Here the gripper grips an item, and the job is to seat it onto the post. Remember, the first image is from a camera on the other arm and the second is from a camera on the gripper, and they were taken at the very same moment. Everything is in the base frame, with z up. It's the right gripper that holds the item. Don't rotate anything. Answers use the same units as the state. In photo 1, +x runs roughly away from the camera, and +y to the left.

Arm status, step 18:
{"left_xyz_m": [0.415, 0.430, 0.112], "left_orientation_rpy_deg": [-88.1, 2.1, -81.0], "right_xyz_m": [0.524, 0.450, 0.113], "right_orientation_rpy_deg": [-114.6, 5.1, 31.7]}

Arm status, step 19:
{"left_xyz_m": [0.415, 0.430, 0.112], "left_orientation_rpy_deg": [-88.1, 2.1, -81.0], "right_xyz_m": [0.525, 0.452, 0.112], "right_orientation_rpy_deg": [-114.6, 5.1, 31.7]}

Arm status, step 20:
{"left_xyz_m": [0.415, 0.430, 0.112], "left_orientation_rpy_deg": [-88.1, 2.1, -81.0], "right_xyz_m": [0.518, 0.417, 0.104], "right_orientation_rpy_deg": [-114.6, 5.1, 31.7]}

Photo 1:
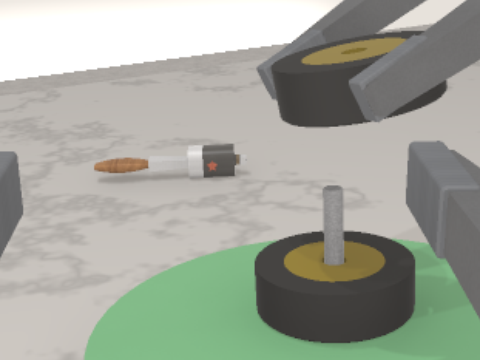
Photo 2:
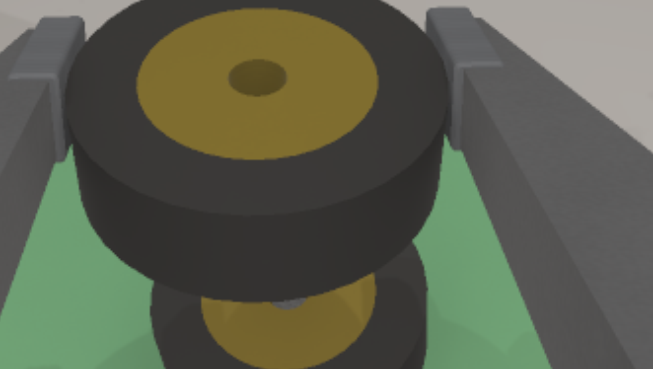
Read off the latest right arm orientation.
[-114.6, 5.1, 31.7]
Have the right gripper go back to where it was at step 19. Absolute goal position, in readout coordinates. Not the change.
[0.525, 0.452, 0.112]
